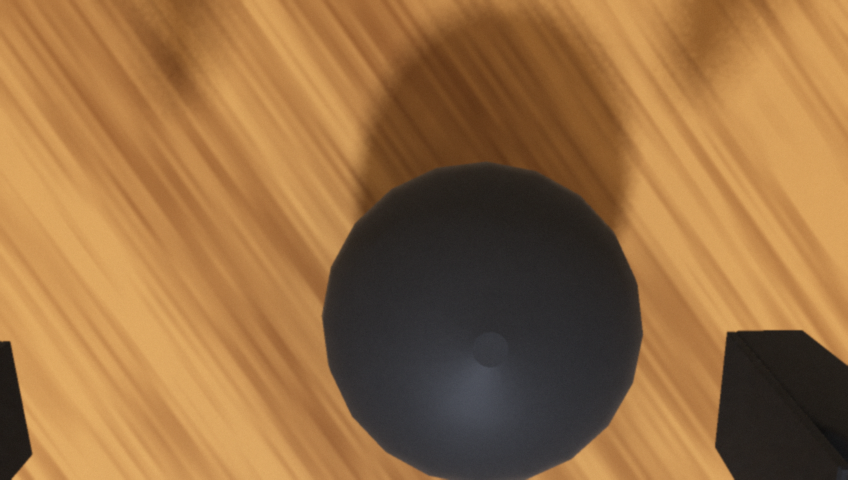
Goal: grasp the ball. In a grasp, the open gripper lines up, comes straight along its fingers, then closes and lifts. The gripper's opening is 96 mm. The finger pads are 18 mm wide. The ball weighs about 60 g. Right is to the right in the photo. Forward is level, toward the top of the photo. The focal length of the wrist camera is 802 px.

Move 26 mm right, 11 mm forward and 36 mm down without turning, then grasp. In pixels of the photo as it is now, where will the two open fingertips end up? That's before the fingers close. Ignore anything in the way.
(266, 290) and (798, 282)

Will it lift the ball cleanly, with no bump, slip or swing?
Yes.

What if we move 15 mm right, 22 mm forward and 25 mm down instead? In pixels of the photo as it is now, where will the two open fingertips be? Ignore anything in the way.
(185, 232) and (761, 223)

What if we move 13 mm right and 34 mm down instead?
(191, 352) and (727, 345)

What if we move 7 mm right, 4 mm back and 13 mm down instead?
(111, 401) and (734, 394)

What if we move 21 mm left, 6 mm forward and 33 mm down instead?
(1, 320) and (535, 313)

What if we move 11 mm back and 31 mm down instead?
(113, 417) and (657, 411)
